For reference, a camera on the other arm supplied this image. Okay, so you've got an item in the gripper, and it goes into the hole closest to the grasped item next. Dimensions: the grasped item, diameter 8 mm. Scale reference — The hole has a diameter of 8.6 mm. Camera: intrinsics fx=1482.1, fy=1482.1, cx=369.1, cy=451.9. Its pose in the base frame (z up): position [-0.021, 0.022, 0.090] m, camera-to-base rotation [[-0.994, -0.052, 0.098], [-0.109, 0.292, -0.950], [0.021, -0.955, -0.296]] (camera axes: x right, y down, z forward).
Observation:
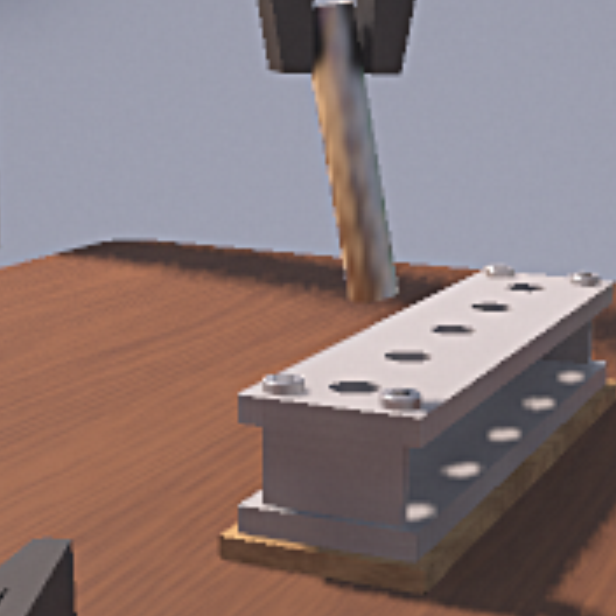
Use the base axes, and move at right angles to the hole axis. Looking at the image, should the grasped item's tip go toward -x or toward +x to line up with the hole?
+x
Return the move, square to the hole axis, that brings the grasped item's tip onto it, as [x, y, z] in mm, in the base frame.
[3.0, -3.0, 0.0]
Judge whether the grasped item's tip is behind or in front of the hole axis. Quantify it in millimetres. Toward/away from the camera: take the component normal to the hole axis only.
Can't tell exactly from this view: probably between 12.0 mm in front and 2.0 mm in front. I'd look again from closer, or from another side.
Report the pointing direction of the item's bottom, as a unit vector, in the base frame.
[-0.17, -0.08, -0.98]
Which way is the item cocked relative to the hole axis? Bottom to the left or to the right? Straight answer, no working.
right
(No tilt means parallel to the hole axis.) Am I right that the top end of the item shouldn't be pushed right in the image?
No
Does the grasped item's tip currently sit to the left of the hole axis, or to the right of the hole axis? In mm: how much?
right, 2.7 mm
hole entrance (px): x=355, y=387
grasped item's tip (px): x=373, y=295
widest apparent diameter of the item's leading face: 50 px
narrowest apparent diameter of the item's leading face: 12 px
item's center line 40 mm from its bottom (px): x=332, y=37
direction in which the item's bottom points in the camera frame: [0.16, 0.92, 0.35]
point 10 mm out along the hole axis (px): x=356, y=327
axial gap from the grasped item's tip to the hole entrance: 16.1 mm
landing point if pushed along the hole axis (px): x=371, y=393
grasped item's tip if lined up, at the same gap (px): x=357, y=290
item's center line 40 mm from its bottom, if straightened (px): x=379, y=33
